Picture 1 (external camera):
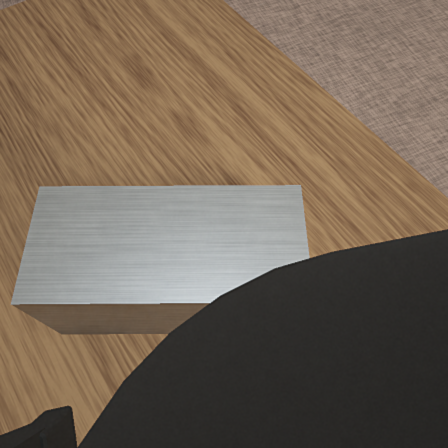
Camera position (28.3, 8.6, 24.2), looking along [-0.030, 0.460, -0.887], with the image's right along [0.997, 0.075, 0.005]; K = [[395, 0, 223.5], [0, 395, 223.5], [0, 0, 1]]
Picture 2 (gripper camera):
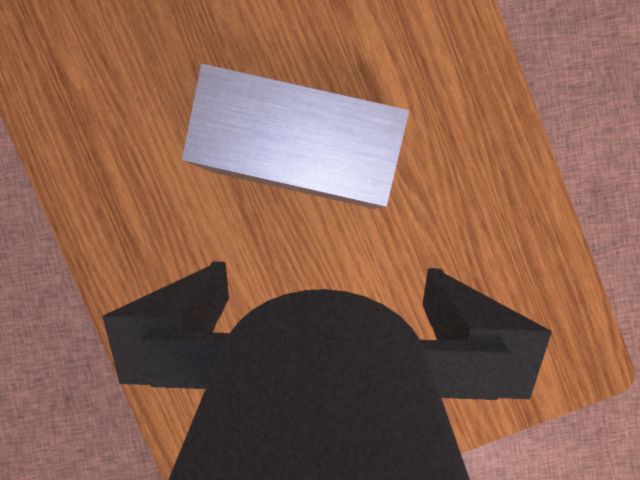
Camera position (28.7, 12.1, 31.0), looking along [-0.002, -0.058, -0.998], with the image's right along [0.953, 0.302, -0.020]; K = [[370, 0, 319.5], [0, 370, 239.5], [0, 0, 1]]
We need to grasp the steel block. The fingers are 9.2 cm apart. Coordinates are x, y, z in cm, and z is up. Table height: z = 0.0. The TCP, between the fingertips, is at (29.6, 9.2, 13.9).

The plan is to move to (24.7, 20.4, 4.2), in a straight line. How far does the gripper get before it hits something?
About 11.4 cm

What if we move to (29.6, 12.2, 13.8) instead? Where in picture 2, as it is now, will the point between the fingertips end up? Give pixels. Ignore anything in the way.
(344, 224)

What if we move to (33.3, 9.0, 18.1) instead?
(423, 344)

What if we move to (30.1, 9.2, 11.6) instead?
(334, 279)

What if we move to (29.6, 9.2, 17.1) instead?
(325, 298)

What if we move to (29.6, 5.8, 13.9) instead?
(303, 352)

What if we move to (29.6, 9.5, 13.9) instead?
(327, 278)

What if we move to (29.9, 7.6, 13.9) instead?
(322, 318)
